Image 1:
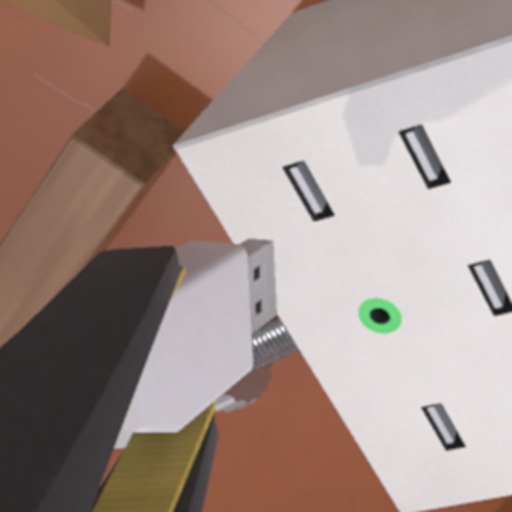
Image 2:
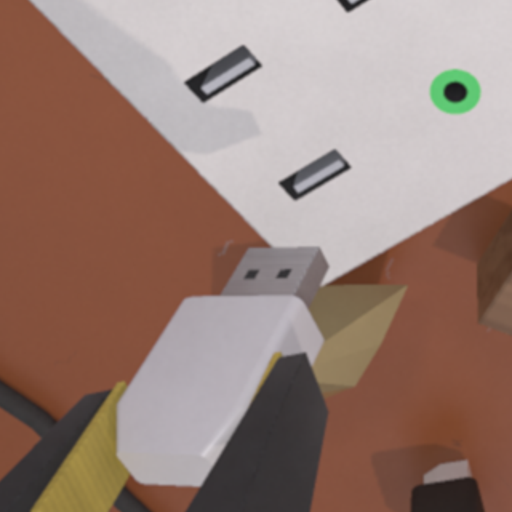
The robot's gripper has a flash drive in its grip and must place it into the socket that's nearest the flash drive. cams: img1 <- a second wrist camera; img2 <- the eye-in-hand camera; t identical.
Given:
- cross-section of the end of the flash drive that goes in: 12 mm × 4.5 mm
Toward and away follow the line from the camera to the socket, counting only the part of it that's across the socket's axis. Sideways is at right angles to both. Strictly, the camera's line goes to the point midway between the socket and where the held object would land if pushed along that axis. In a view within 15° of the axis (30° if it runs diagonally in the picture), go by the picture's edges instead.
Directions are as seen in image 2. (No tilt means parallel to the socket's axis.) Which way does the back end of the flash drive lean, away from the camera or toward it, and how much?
Away from the camera, 14 degrees.

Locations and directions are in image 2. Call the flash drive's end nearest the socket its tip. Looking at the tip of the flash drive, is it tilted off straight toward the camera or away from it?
Toward

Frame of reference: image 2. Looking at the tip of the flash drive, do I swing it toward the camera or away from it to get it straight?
Away

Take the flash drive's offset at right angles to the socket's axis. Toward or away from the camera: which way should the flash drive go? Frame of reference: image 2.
Away from the camera

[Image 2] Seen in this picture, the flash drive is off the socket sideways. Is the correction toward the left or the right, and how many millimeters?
Toward the right, 0.9 mm

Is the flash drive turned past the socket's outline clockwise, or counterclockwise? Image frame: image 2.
clockwise

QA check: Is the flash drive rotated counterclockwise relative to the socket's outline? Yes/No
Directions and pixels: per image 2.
No

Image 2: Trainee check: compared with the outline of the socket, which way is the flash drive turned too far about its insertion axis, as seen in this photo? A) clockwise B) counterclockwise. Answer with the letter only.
A

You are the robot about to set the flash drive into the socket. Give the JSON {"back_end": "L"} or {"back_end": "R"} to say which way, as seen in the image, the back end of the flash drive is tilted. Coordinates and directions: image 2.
{"back_end": "L"}
